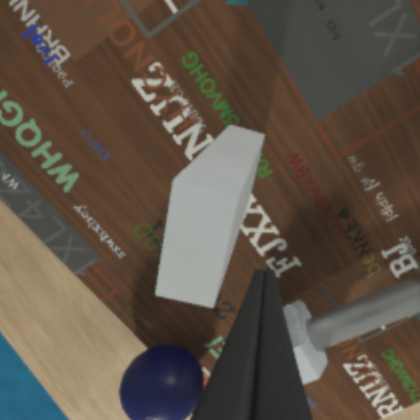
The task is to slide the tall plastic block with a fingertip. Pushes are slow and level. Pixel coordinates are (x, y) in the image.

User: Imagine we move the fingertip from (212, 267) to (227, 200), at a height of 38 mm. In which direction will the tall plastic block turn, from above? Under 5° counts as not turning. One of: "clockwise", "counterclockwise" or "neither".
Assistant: neither

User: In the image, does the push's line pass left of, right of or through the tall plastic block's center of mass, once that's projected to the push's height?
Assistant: Through it

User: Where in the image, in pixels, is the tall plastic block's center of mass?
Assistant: (223, 194)

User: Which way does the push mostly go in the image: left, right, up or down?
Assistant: up
